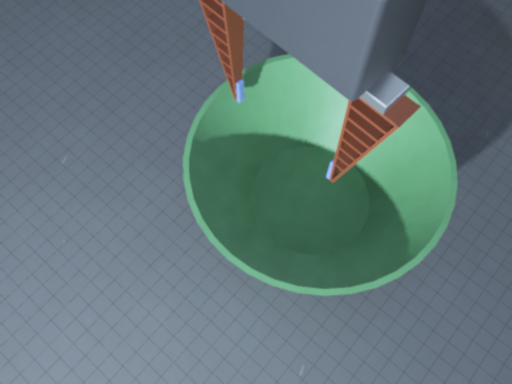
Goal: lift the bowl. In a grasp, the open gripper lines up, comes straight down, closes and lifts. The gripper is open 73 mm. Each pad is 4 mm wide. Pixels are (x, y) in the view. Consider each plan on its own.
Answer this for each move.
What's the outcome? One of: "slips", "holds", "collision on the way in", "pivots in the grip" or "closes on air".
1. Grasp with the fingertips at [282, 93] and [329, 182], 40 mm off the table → collision on the way in
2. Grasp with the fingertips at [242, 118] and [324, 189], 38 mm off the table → collision on the way in
